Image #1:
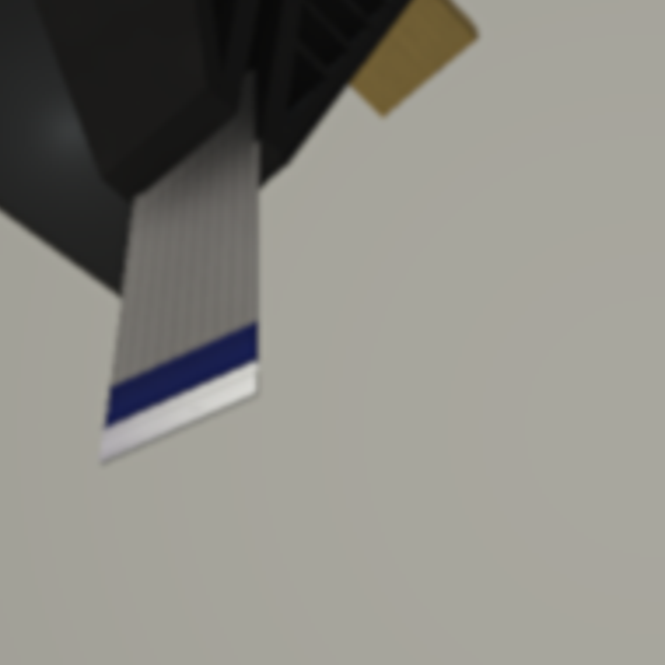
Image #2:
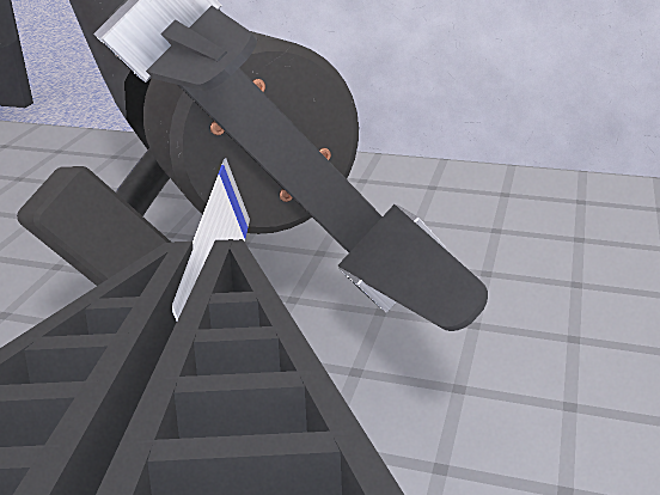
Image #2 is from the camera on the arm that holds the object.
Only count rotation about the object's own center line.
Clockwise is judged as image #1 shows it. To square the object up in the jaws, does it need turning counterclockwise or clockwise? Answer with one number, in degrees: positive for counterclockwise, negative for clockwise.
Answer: 16
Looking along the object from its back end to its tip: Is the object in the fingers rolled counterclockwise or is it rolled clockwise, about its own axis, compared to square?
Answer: counterclockwise
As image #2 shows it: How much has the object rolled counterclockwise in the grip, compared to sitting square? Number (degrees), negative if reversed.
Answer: 16
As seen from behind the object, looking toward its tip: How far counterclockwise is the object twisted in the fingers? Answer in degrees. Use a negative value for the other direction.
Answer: 16
